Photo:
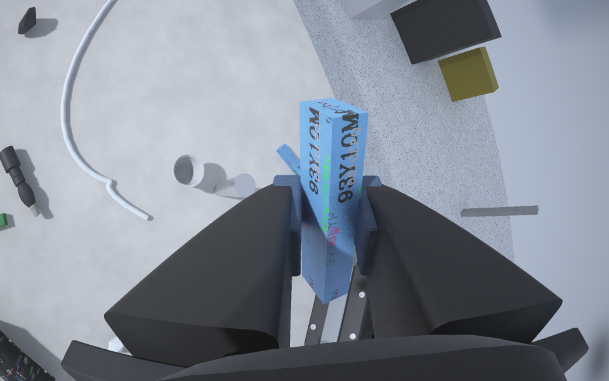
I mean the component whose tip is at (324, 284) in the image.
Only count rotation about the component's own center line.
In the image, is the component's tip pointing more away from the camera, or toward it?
away
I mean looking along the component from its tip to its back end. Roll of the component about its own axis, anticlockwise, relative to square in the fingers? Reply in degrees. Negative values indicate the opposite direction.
-28
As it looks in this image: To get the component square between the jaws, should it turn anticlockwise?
no
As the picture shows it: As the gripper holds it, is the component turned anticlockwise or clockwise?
anticlockwise
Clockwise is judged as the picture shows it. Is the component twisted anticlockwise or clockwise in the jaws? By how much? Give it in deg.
28° anticlockwise
